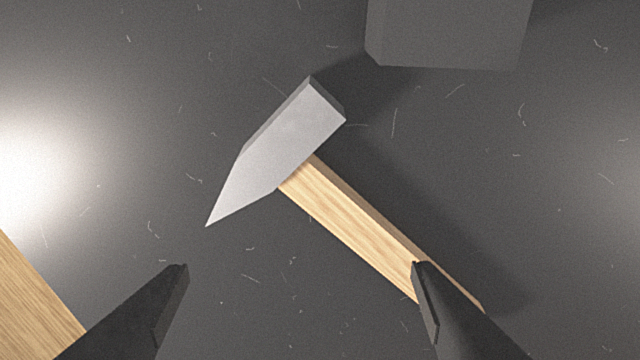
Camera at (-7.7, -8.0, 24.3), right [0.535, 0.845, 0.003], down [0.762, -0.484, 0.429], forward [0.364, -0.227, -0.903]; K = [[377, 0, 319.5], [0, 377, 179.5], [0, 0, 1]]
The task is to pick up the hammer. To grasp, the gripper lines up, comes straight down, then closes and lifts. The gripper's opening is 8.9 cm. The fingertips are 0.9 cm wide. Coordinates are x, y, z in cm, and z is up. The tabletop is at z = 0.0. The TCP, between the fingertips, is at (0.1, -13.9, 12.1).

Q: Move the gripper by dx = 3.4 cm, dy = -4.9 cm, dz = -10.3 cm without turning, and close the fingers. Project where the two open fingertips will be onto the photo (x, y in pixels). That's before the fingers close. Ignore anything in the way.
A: (212, 239) and (337, 238)

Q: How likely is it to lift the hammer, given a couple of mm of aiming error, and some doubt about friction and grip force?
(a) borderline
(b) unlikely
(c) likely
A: b

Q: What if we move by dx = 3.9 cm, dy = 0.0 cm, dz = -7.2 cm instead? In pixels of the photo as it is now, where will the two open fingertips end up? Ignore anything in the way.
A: (267, 238) and (413, 236)

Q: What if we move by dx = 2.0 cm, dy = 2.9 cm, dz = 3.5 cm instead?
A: (265, 346) and (544, 342)

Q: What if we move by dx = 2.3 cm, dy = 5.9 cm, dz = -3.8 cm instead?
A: (339, 200) and (525, 197)

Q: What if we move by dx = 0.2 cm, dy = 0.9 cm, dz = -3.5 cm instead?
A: (228, 219) and (413, 216)
